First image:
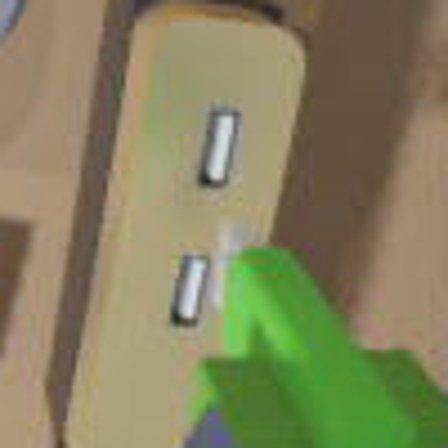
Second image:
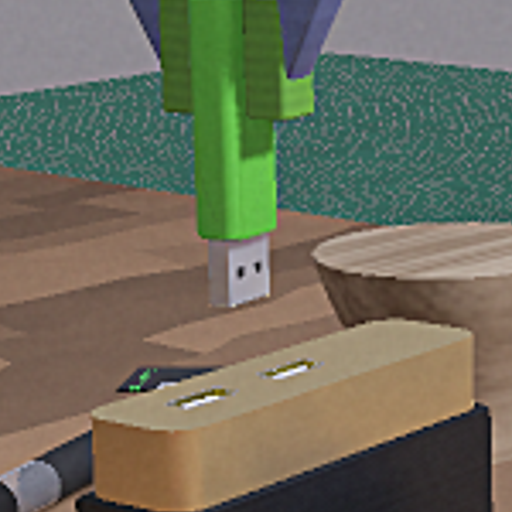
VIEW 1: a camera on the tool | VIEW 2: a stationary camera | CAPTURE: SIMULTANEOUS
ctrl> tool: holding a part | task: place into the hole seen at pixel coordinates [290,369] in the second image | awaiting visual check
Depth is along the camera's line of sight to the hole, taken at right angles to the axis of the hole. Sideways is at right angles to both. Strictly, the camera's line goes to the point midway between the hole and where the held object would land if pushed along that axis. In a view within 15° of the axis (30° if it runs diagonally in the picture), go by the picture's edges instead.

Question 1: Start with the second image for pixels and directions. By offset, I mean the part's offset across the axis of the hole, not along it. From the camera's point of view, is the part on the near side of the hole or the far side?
The near side.
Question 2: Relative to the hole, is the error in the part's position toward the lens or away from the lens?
Toward the lens
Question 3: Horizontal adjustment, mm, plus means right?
8 mm
